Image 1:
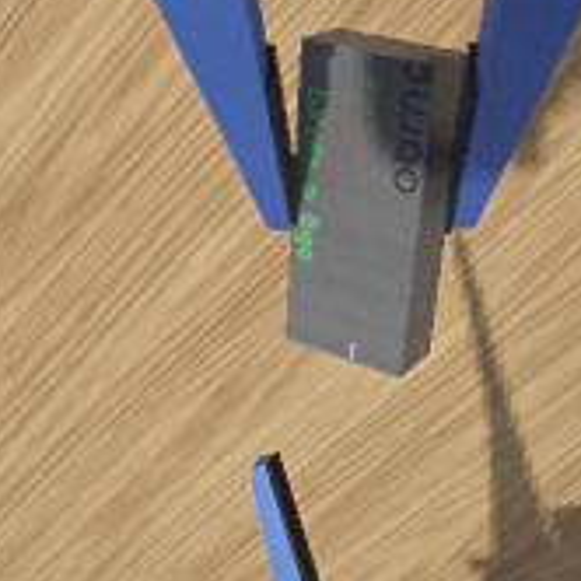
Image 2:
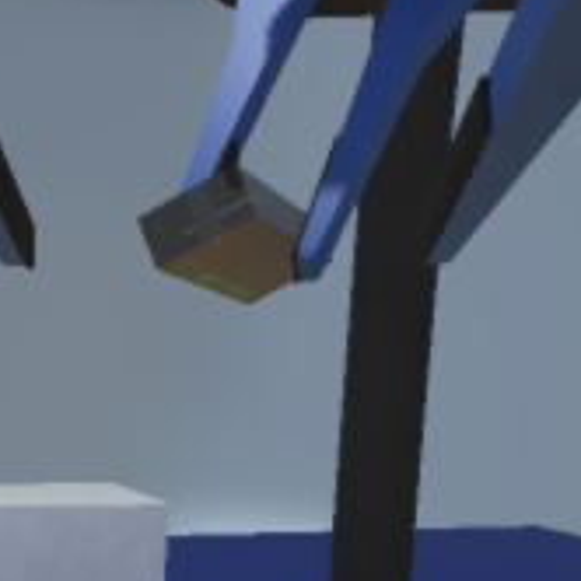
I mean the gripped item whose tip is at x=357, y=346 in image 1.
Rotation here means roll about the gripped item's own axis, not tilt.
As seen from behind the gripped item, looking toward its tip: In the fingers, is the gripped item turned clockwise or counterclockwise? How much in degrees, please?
clockwise, 29°
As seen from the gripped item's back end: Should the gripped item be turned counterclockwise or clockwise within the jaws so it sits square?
counterclockwise
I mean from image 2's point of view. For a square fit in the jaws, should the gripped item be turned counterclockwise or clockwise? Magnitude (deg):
clockwise, 29°
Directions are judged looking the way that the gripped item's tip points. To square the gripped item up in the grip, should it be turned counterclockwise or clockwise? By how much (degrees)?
counterclockwise, 29°
